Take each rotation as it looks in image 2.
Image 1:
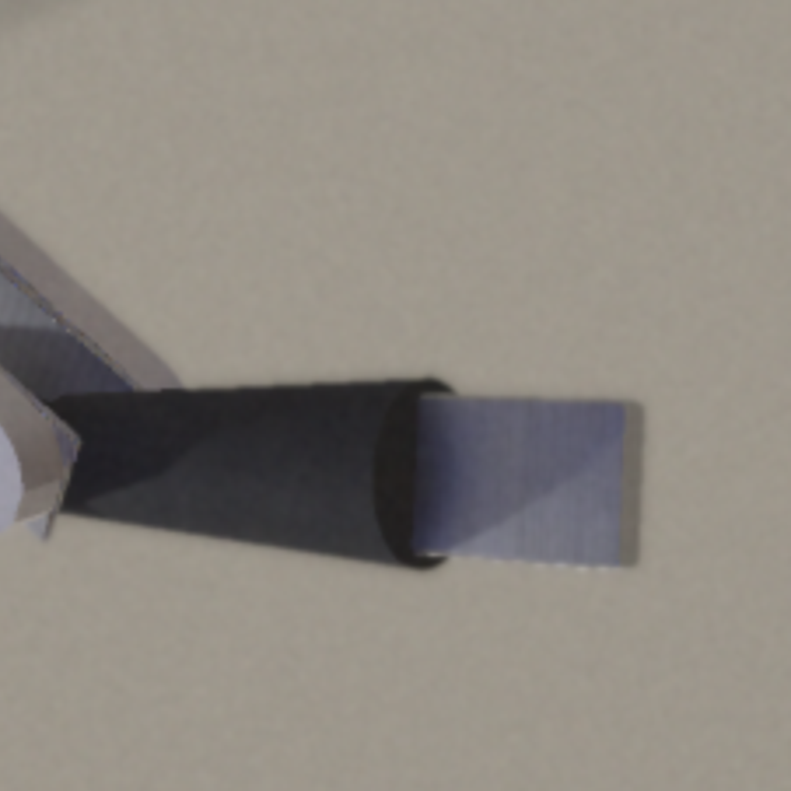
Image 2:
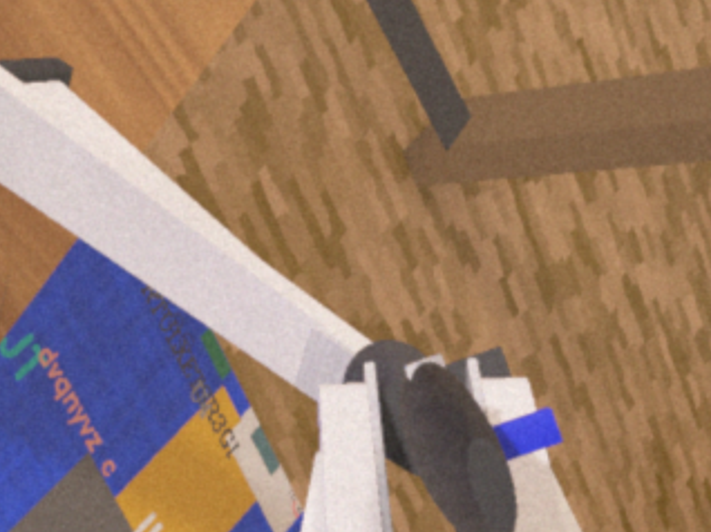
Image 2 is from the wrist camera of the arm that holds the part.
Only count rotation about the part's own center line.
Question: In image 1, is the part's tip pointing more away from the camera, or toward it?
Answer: Toward
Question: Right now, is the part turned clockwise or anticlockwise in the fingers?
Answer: Anticlockwise
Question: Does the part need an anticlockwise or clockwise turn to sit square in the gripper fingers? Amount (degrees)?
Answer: Clockwise, 17°
